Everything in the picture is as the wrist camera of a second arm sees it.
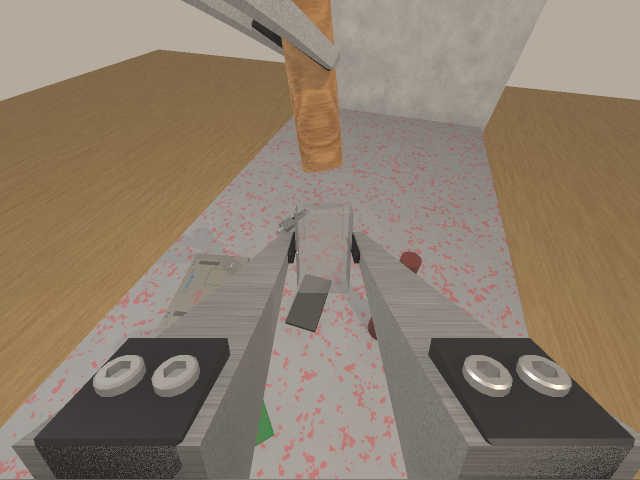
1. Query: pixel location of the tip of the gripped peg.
(322, 167)
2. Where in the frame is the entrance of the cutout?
(323, 205)
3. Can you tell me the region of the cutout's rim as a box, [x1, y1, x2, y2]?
[303, 202, 343, 209]
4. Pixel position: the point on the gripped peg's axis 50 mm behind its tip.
(305, 21)
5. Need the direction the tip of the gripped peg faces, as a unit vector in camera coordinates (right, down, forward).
[0.12, 0.83, 0.54]
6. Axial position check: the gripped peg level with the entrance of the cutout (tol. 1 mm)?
no
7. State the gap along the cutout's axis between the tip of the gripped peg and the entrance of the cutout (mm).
16.9 mm
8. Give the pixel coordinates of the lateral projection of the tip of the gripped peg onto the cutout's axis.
(323, 168)
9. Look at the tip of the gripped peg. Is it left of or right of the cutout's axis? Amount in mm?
left, 0.4 mm
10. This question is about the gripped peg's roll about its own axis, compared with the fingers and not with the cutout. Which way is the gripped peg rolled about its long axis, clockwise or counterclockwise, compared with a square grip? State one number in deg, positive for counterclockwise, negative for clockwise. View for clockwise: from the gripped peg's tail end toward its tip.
-7
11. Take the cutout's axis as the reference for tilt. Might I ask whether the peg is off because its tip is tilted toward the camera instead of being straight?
No
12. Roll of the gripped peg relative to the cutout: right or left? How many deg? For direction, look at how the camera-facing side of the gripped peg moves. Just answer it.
right, 12°
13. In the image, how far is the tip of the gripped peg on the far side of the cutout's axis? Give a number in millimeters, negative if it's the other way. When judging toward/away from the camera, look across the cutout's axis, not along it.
2.0
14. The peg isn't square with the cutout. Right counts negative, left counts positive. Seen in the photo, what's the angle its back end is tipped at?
7°
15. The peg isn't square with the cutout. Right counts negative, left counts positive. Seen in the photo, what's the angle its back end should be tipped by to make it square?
-7°
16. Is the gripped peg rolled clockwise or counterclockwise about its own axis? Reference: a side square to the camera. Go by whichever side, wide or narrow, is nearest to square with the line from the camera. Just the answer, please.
counterclockwise
